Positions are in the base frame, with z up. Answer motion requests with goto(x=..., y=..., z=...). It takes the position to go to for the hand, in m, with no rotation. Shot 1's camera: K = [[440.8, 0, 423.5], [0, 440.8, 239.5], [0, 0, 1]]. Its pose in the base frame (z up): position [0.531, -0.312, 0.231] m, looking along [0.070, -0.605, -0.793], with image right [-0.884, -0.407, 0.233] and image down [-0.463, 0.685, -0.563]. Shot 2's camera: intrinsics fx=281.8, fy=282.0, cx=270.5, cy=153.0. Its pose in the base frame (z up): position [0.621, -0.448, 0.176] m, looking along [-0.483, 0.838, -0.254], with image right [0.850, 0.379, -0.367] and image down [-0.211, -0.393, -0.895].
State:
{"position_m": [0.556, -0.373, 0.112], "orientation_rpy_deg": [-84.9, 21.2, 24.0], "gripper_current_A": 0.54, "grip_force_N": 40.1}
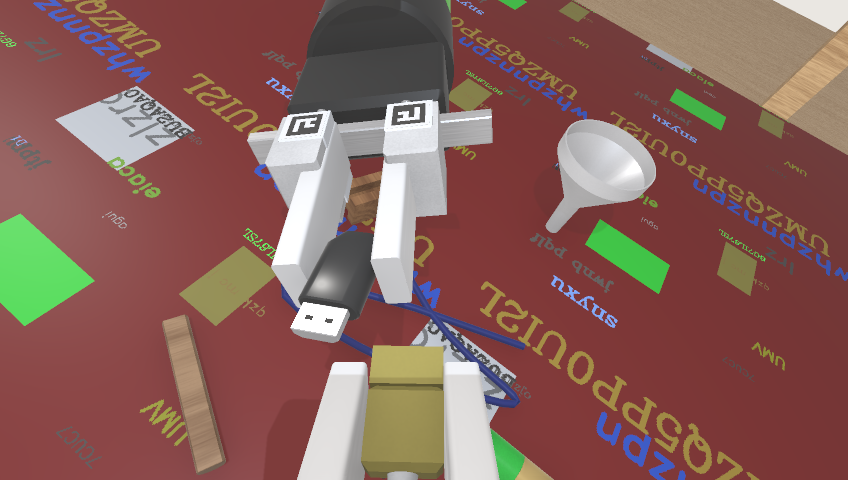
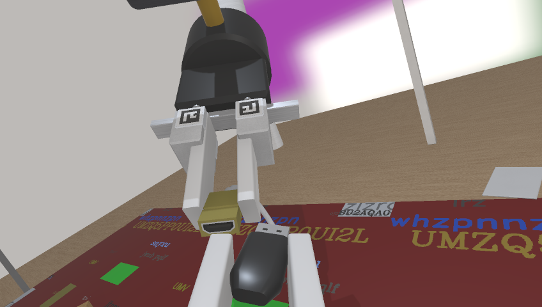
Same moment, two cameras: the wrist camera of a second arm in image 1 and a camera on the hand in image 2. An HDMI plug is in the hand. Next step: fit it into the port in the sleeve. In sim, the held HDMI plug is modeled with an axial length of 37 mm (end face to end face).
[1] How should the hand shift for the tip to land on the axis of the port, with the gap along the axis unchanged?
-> goto(x=0.533, y=-0.383, z=0.119)

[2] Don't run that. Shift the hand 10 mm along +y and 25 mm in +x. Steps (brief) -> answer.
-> Now at [0.556, -0.373, 0.112]
Move by [0.025, 0.010, 0.000]
x: 0.556 + 0.025 = 0.581
y: -0.373 + 0.010 = -0.363
z: 0.112 + 0.000 = 0.112
=> goto(x=0.581, y=-0.363, z=0.112)
